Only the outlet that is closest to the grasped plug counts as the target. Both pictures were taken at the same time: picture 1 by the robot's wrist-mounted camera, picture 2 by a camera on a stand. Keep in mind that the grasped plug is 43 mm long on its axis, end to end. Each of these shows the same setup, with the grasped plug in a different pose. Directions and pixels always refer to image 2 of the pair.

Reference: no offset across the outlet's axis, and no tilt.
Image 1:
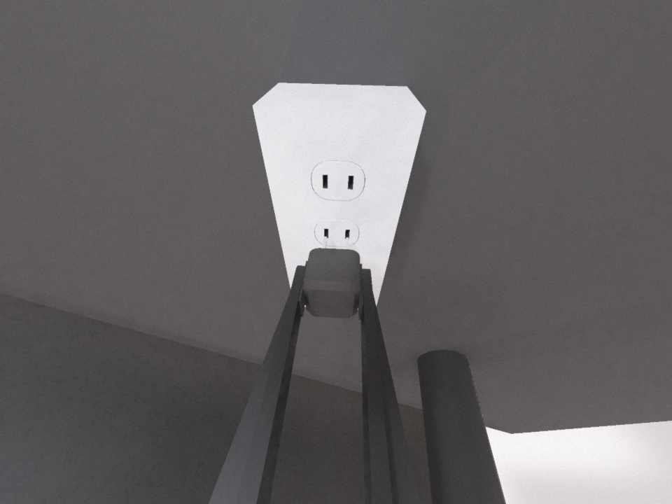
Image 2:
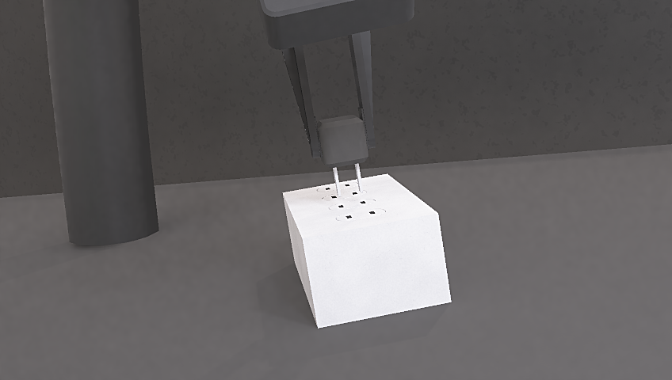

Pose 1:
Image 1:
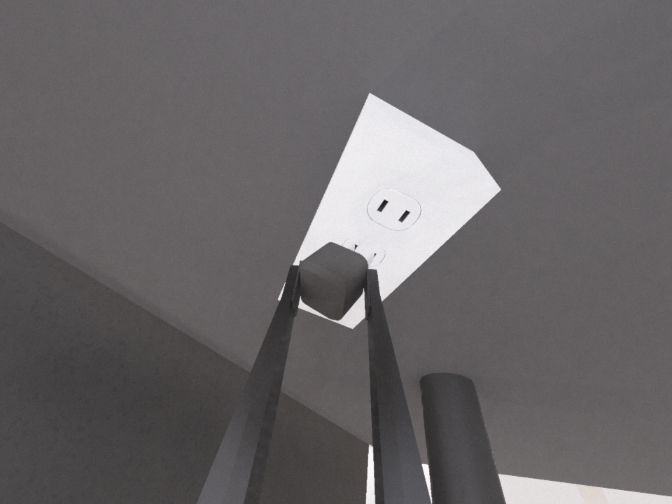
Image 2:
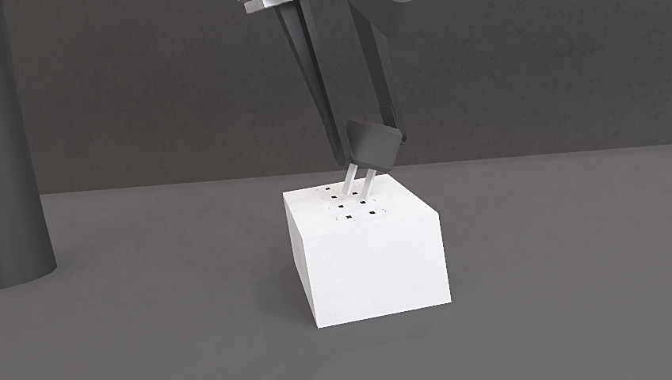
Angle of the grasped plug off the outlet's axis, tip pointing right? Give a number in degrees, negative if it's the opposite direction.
-25.7
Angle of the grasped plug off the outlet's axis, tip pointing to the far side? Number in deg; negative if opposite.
-4.4
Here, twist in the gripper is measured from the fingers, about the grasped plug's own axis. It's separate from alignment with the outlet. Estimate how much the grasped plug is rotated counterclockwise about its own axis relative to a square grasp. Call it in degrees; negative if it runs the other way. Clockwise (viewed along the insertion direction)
-3.5

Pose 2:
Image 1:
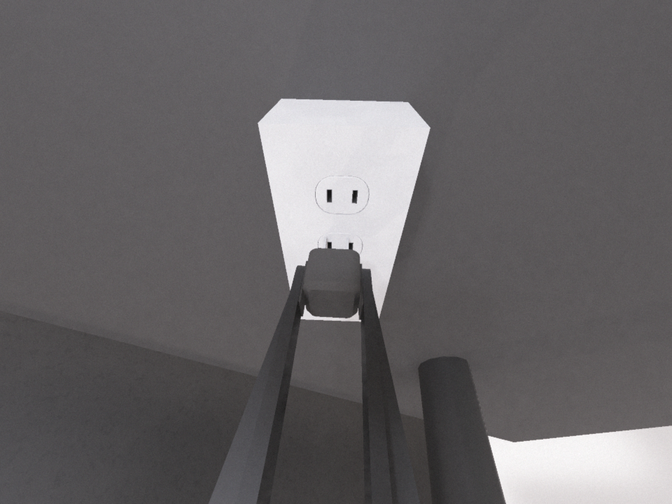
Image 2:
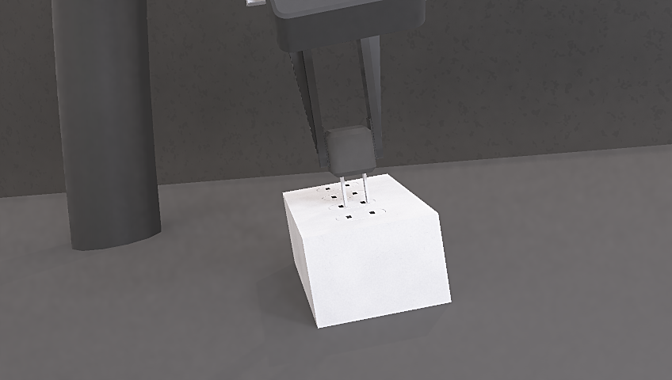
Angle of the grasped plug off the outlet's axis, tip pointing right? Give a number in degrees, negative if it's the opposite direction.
-0.8
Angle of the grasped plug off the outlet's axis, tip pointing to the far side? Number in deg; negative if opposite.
-1.8
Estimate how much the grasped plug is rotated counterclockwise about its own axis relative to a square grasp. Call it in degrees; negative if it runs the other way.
0.0

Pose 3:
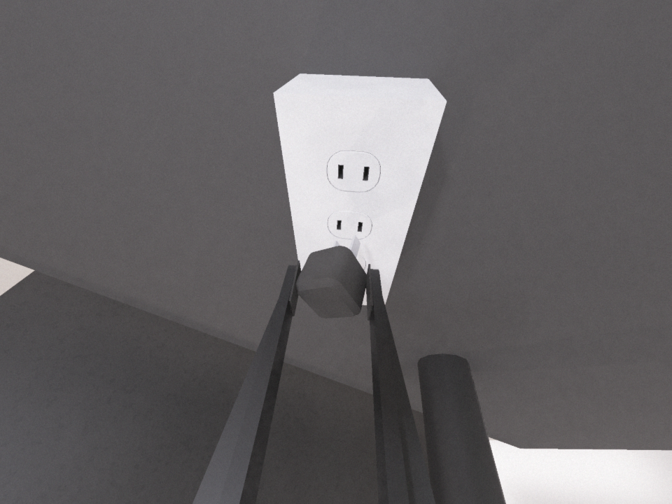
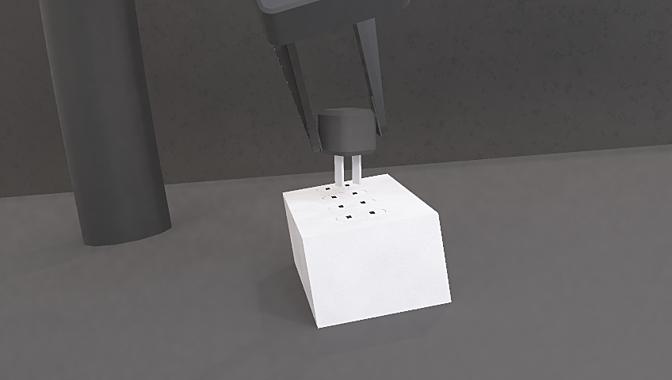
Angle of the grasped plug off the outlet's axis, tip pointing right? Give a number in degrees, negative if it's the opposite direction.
-7.9
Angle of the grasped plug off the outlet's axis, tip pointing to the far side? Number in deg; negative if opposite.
-1.2
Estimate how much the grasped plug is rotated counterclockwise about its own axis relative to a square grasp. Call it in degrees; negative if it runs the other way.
31.4

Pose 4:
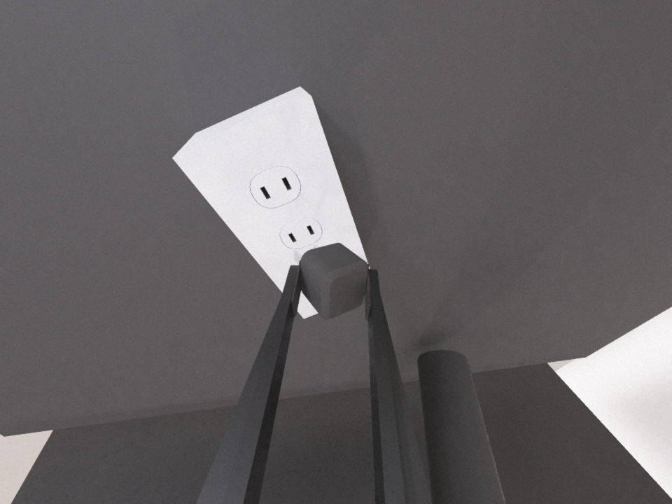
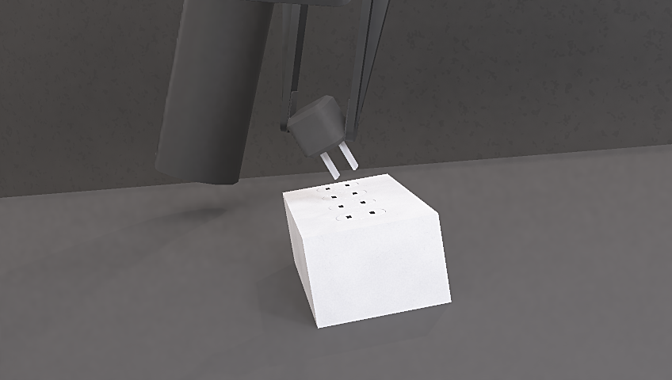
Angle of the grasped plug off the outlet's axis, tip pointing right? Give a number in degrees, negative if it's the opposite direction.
21.4
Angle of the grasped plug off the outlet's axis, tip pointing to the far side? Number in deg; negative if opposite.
2.3
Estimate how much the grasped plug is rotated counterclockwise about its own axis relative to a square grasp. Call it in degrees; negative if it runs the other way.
-1.8
